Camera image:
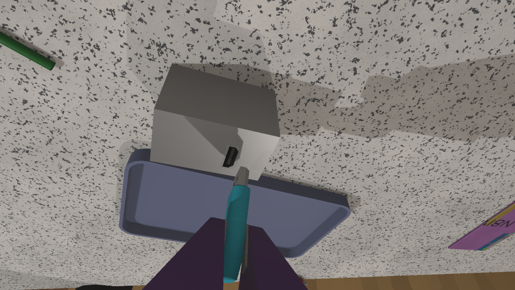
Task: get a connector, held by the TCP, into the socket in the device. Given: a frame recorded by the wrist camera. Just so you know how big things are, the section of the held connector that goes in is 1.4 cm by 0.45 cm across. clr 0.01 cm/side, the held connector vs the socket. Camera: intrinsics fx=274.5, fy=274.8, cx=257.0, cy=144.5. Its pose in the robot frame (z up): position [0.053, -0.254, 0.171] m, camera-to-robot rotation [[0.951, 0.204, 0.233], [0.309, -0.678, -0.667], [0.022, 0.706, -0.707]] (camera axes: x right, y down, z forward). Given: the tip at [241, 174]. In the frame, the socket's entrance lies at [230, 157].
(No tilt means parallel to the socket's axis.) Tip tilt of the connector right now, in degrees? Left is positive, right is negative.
-6°

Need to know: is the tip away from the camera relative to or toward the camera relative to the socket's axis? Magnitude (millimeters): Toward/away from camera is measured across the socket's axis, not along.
away, 1.4 mm

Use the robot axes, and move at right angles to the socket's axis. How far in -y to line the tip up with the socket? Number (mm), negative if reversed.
-0.2

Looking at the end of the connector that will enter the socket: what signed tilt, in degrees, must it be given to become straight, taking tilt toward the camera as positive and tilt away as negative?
-11°

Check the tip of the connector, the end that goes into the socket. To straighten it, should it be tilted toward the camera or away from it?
Away from it

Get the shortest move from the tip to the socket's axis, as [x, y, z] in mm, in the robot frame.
[-5.5, 0.2, 0.0]

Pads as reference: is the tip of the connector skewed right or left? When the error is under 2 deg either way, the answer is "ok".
ok
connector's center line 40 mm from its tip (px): [228, 270]
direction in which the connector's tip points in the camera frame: [0.09, -0.82, 0.57]
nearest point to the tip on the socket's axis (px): [229, 171]
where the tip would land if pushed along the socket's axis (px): [242, 160]
